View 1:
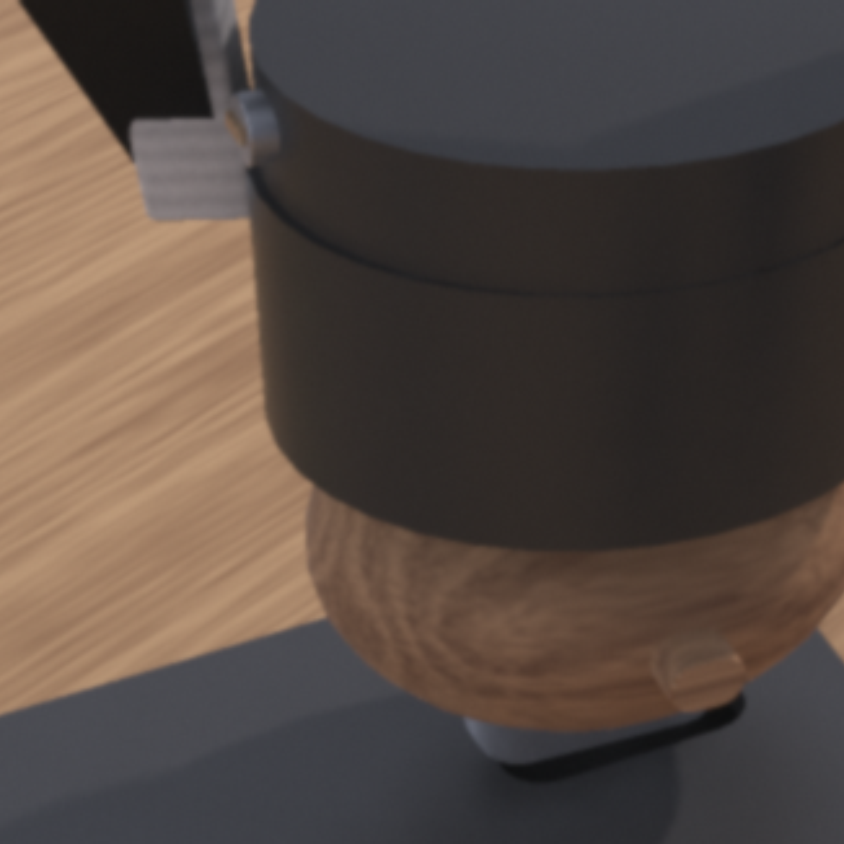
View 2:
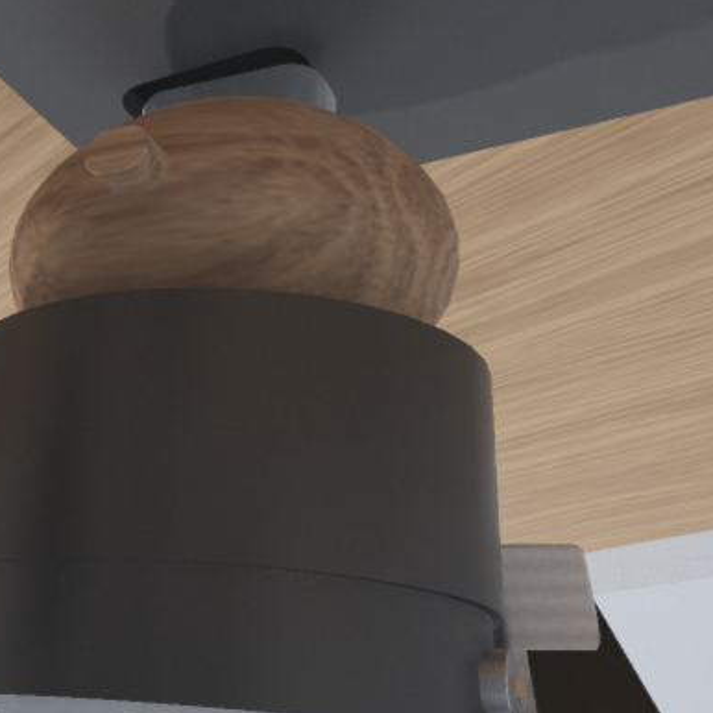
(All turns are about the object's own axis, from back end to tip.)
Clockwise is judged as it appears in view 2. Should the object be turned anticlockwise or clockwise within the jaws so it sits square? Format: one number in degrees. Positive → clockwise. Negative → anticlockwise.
27
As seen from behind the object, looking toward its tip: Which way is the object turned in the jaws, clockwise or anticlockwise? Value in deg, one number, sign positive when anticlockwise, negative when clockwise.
27
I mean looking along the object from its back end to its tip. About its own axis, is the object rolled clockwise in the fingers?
no
